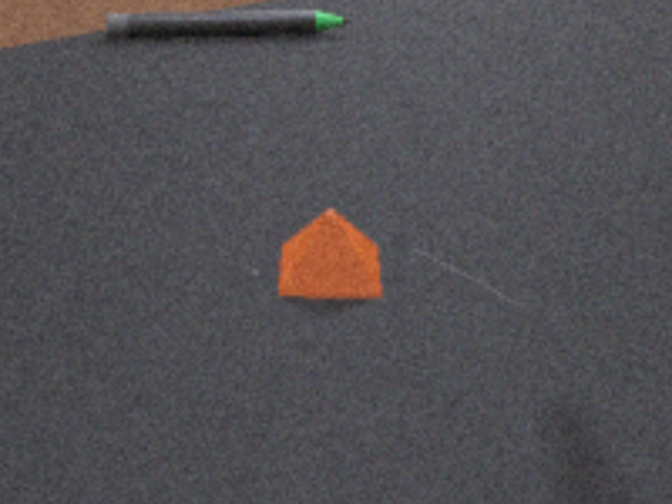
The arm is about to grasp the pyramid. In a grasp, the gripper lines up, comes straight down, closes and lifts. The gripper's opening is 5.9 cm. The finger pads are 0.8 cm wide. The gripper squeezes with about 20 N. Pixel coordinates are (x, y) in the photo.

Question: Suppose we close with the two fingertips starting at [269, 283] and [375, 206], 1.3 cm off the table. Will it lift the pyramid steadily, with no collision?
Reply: No
